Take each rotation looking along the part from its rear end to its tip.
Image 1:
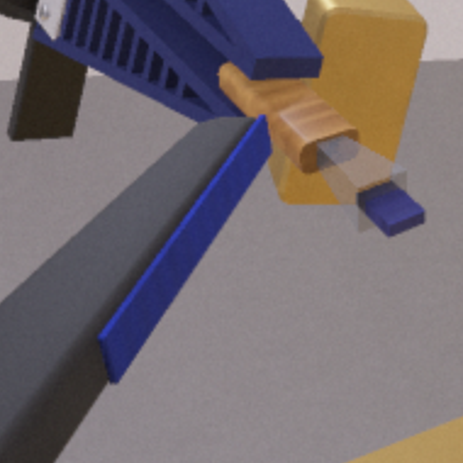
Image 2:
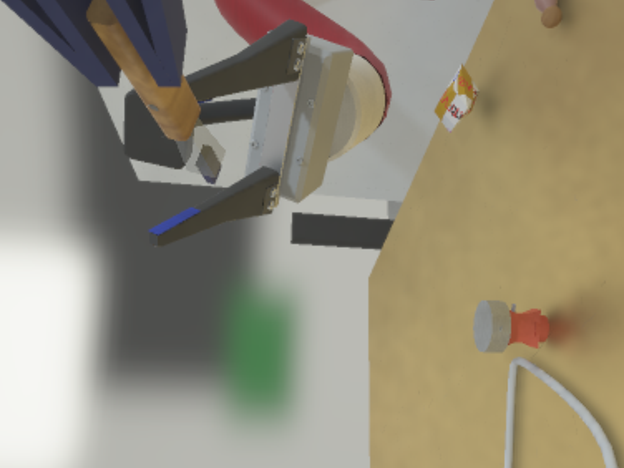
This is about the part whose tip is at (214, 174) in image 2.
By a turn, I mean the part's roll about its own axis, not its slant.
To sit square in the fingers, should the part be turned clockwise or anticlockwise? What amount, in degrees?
Anticlockwise, 15°
